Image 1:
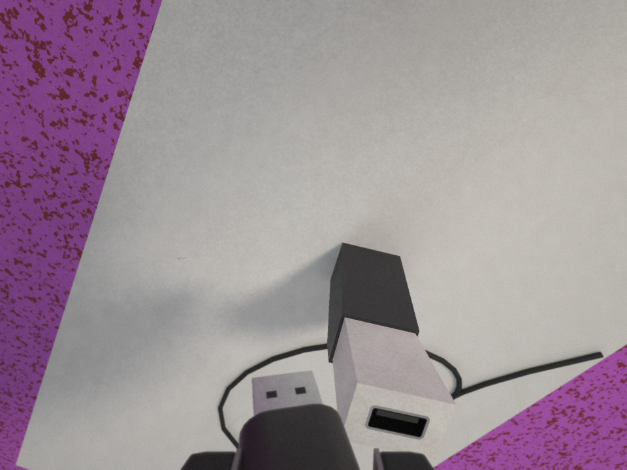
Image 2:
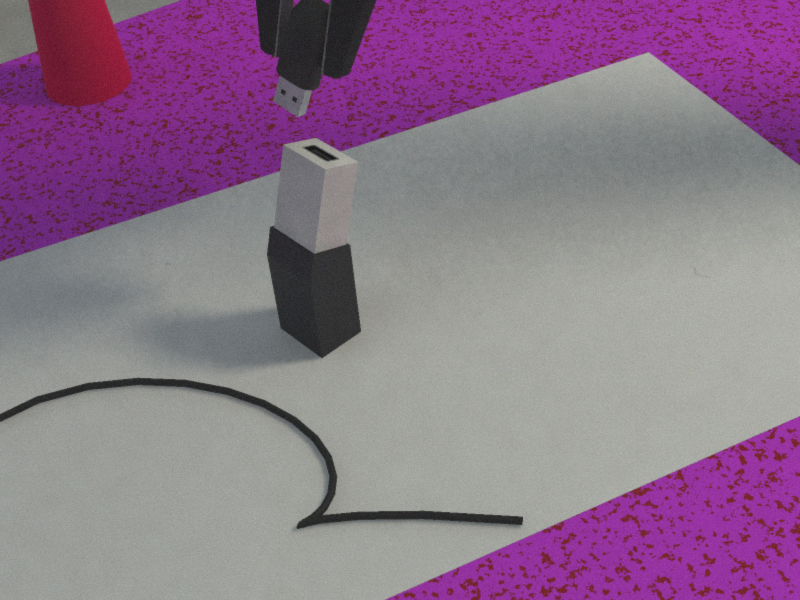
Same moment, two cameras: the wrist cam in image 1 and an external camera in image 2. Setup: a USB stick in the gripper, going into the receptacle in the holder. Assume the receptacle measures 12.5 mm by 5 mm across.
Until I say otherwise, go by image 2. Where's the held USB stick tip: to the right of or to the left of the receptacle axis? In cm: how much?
Left, 1.29 cm
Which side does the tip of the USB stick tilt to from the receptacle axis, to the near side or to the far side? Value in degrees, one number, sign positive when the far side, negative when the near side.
9
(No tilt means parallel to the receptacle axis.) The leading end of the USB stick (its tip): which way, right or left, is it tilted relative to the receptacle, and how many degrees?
Left, 8°
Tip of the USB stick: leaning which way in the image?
Left
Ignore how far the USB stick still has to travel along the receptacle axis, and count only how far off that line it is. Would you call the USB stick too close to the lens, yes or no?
No
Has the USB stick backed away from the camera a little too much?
Yes
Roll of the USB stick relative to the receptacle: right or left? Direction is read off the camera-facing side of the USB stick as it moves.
Right
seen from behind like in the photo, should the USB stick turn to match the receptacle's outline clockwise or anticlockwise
clockwise
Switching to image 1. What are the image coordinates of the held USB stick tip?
[282, 382]
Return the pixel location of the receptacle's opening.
[397, 422]
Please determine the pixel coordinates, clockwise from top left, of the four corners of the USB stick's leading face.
[251, 376], [312, 369], [312, 388], [252, 396]
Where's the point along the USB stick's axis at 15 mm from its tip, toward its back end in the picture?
[293, 444]
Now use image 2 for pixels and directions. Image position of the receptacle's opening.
[320, 153]
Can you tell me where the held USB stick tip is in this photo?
[289, 107]
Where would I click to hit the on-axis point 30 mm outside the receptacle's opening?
[331, 69]
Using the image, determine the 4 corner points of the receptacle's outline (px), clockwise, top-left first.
[303, 147], [314, 145], [337, 158], [327, 161]
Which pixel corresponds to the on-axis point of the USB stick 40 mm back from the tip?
[317, 7]
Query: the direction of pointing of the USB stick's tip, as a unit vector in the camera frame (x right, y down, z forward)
[-0.29, 0.75, 0.59]
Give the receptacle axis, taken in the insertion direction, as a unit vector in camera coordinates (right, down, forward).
[-0.15, 0.86, 0.49]
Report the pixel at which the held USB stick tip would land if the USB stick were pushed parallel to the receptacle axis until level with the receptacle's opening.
[287, 121]
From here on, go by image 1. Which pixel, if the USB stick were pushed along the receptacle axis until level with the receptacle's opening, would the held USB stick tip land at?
[284, 367]
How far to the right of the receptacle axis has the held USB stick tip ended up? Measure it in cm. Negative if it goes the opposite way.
-2.29
